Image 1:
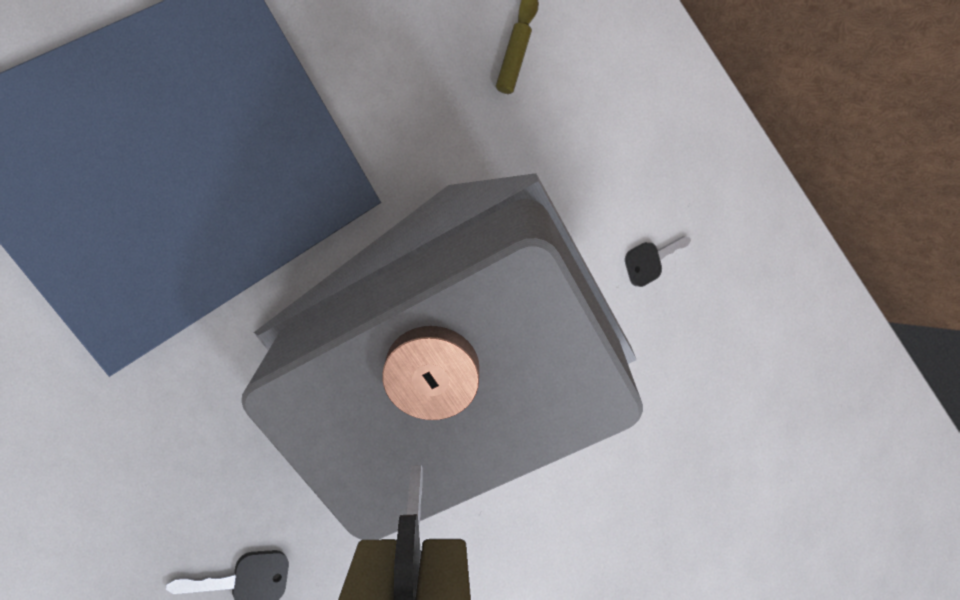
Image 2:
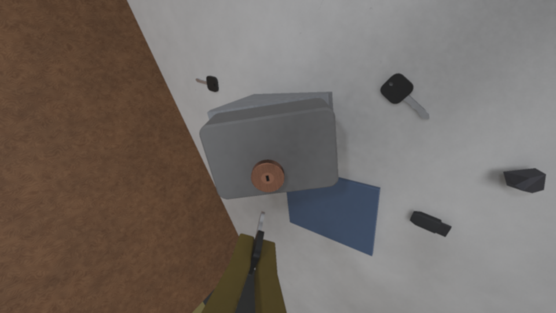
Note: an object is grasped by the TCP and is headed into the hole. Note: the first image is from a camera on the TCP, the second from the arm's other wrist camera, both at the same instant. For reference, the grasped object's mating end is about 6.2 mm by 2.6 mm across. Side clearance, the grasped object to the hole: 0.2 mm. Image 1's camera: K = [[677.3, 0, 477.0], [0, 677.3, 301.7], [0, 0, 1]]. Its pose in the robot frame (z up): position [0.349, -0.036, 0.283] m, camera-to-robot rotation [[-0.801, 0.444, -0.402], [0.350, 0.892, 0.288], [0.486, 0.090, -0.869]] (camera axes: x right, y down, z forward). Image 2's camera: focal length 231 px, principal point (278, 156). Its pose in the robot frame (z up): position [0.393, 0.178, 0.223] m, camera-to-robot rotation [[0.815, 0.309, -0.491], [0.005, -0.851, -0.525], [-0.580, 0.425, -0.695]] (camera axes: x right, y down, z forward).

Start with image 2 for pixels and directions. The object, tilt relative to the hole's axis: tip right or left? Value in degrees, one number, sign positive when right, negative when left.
3.2
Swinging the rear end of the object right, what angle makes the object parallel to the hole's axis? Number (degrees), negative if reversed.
3.2
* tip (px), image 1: (417, 468)
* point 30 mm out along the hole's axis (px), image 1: (422, 435)
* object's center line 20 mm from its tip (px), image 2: (259, 231)
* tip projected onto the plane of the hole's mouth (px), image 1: (431, 374)
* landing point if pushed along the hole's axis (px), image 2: (266, 180)
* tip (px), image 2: (262, 212)
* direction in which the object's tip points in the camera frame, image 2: [0.07, -0.43, 0.90]
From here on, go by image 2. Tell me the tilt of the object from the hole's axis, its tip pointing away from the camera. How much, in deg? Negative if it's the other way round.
-0.9
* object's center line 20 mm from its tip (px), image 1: (413, 521)
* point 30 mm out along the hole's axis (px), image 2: (265, 196)
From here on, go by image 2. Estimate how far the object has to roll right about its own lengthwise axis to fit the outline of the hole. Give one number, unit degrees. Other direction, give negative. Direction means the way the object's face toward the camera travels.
-28.4
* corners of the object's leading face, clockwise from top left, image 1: (412, 465), (422, 465), (422, 471), (412, 471)
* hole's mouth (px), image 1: (430, 380)
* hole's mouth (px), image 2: (267, 178)
